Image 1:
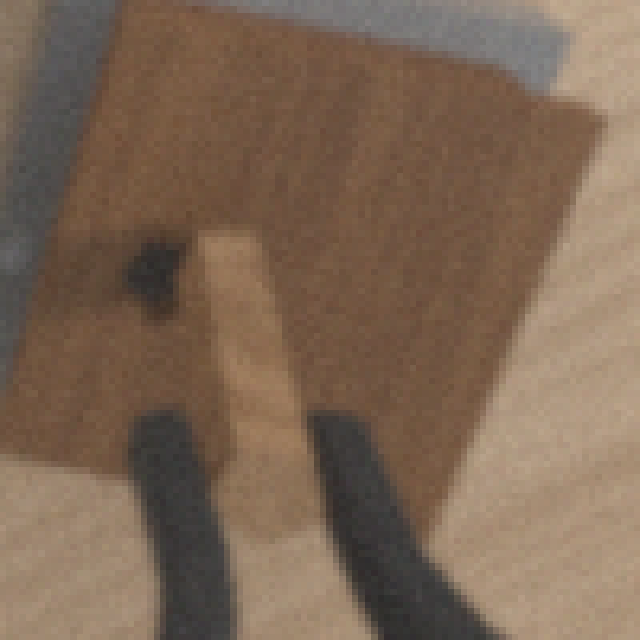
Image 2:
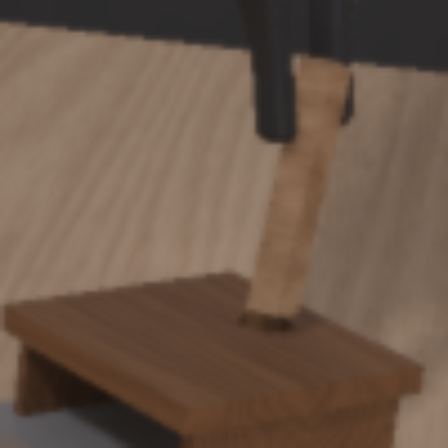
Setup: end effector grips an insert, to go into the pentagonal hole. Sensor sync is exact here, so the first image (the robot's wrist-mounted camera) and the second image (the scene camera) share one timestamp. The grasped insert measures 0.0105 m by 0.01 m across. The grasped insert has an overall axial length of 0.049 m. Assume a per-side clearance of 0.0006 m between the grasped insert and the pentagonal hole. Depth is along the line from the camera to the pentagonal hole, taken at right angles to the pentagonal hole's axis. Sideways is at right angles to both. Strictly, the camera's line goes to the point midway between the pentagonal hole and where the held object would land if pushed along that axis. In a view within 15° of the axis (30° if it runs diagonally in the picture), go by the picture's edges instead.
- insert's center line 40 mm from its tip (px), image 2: [313, 111]
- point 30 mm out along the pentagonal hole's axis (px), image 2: [284, 179]
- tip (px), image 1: [223, 268]
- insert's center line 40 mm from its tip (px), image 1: [257, 443]
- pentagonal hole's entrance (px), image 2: [265, 322]
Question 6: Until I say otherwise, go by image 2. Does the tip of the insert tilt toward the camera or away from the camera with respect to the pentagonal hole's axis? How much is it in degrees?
toward, 4°
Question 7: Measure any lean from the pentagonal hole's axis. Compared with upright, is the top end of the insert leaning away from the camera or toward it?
away
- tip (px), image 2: [269, 308]
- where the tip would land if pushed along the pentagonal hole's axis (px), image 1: [214, 248]
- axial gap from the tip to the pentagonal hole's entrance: 6 mm
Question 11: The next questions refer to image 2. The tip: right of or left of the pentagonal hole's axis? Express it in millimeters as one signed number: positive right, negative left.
0
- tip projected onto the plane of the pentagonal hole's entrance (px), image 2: [266, 335]
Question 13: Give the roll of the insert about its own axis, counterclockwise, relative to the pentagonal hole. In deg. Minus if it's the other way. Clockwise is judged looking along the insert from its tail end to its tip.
+11
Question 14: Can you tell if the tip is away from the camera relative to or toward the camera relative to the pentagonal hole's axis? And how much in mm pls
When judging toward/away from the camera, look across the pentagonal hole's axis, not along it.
toward, 7 mm
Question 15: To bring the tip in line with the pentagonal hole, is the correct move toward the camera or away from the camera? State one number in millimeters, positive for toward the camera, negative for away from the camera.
-7
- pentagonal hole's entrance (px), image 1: [164, 282]
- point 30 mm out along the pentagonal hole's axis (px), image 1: [210, 410]
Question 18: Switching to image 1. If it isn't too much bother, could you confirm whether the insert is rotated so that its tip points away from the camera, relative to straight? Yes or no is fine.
Yes
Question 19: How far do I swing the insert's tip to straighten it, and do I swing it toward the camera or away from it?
4°, toward the camera
